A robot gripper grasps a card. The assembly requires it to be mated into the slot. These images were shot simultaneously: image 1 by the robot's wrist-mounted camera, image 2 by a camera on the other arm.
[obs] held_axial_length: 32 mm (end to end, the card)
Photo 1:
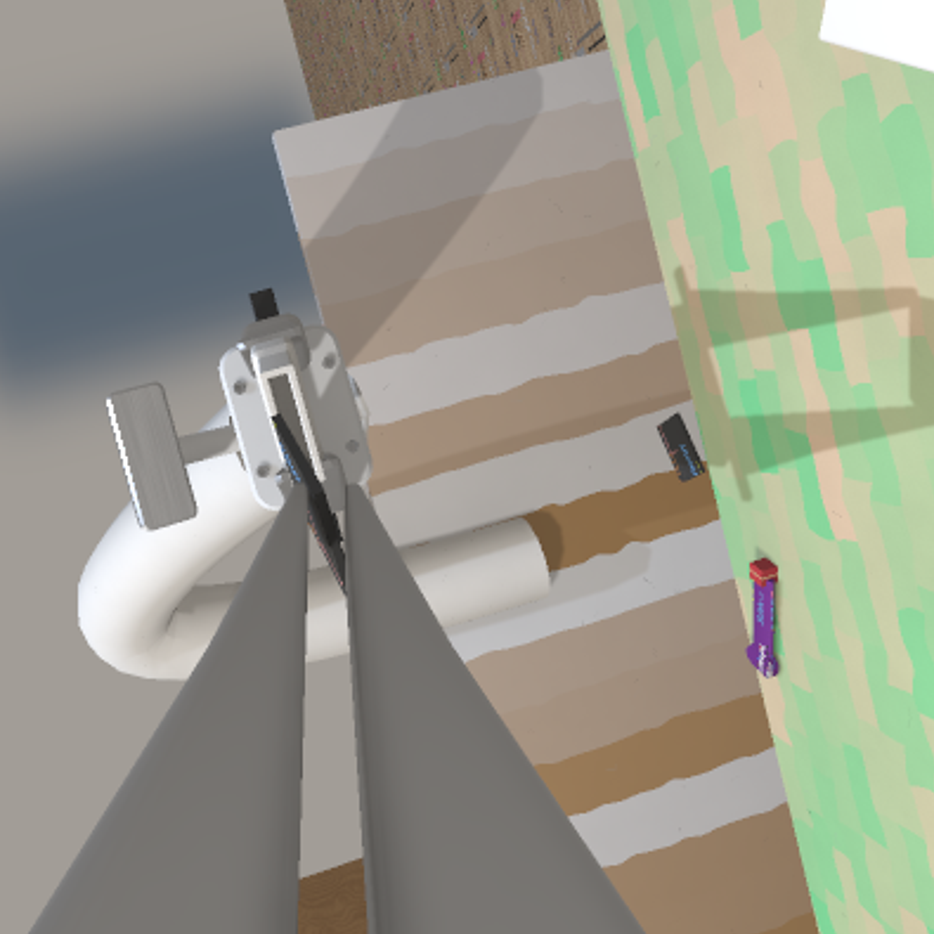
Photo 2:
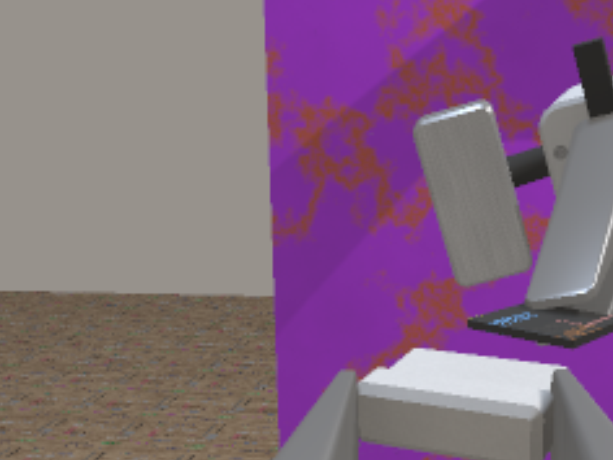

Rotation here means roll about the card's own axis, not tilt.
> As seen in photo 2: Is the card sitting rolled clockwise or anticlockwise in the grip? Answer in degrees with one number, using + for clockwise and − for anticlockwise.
+15

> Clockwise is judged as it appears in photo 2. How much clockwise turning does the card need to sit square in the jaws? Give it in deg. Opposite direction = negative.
-15

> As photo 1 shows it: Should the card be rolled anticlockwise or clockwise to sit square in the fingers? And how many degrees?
Clockwise, 15°

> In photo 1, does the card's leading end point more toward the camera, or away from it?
Away
